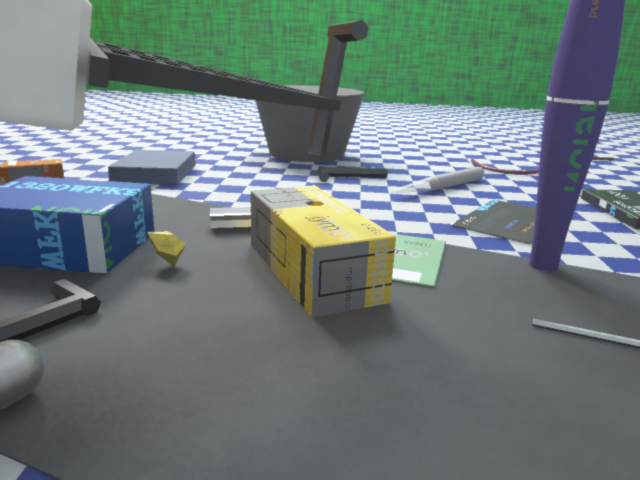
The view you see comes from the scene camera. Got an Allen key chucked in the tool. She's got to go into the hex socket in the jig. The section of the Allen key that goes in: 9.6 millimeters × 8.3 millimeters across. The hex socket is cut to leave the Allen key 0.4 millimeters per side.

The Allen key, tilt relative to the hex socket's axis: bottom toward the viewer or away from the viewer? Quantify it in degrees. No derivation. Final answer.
7° toward

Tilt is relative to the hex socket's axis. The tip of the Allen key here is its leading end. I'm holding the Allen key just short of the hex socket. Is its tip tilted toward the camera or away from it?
Toward the camera.

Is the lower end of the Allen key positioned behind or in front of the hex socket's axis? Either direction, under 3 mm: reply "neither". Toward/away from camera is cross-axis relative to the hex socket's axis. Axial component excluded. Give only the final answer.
neither

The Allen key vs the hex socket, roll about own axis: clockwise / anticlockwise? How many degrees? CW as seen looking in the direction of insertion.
1° anticlockwise

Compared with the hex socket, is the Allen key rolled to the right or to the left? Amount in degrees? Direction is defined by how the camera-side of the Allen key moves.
1° right
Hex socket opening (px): (315, 203)
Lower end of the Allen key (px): (316, 154)
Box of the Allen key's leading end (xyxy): [308, 152, 323, 155]
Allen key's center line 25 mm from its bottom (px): (325, 106)
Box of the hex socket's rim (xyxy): [306, 200, 324, 205]
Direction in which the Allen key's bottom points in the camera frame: [-0.19, 0.96, 0.23]
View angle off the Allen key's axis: 86°
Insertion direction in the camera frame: [-0.04, 0.93, 0.35]
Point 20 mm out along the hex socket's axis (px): (316, 166)
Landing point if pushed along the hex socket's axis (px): (314, 203)
